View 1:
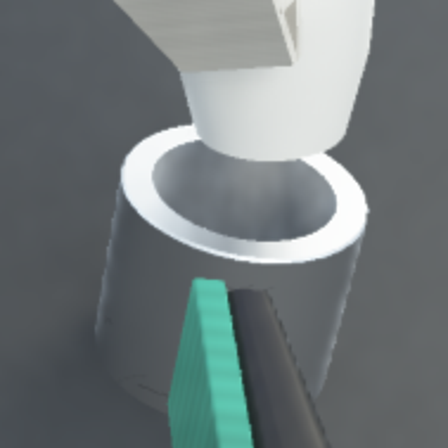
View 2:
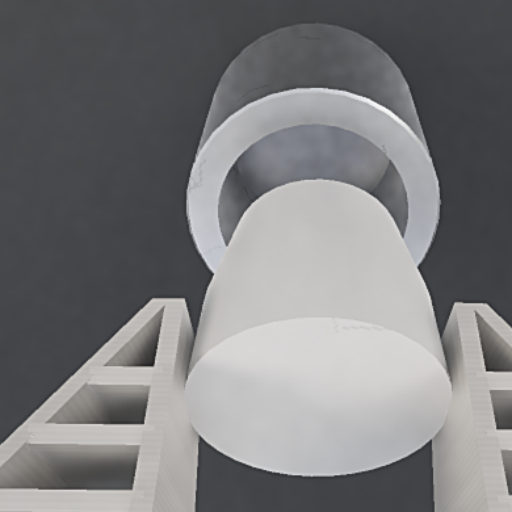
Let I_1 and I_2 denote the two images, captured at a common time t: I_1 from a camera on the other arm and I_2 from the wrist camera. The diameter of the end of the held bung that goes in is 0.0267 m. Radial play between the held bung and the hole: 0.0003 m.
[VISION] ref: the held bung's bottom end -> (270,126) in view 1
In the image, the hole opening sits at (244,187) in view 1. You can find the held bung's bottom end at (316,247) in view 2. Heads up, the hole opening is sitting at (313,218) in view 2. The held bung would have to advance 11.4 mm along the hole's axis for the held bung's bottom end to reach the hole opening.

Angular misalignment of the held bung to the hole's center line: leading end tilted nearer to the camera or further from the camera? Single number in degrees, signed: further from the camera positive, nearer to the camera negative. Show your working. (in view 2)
If it were straight, the held bung would be seen about 31° from end-on
It's seen about 41° from end-on
Its tail end leans 41 - 31 = 10° further from the camera, so its leading end points nearer to the camera
Answer: -10
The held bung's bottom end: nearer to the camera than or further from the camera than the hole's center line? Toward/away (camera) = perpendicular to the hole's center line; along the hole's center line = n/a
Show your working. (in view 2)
View 2: leading end at (316,247), hole at (313,218)
View 1: leading end at (270,126), hole at (244,187)
Let g be the gap along the axis, d the offset away from view 2's camera, and s the offset to the right in view 2
s ≈ 0.4 mm
In view 2 it looks 3.7 mm out along the axis: 0.47 g + 0.88 d = 3.7
In view 1 it looks 9.2 mm out along the axis: 0.85 g + 0.11 d - 0.52 s = 9.2
Solving: g = 11.3 mm, d = -1.8 mm
Answer: nearer
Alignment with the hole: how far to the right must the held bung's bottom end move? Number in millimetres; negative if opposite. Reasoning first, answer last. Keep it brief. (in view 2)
Leading end at (316,247), hole at (313,218)
Gap along the axis ≈ 11.4 mm
Pushed straight in, it lands at (315,206)
Its miss has a component of 3.0 px to the right
Scale that way ≈ 7.02 px/mm
Offset = 3.0 / 7.02 = 0.4 mm
Answer: -0.4
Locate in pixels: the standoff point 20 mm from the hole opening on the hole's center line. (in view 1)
(269,69)
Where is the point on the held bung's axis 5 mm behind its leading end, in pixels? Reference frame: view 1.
(270,95)
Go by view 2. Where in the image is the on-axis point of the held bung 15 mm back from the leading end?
(317,334)
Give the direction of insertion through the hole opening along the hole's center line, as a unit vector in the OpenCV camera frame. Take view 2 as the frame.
[0.01, -0.65, 0.76]
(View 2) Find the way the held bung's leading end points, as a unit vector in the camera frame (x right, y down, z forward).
[0.01, -0.78, 0.63]
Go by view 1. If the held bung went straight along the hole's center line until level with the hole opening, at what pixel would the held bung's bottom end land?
(255,192)
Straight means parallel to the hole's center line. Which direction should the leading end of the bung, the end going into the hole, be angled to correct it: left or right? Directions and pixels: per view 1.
left
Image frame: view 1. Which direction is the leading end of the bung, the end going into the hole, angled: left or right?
right
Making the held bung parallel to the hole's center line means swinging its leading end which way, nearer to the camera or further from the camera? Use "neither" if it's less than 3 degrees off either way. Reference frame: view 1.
neither
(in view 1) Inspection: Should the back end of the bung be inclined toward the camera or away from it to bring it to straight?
The back end should be inclined 2° toward the camera.
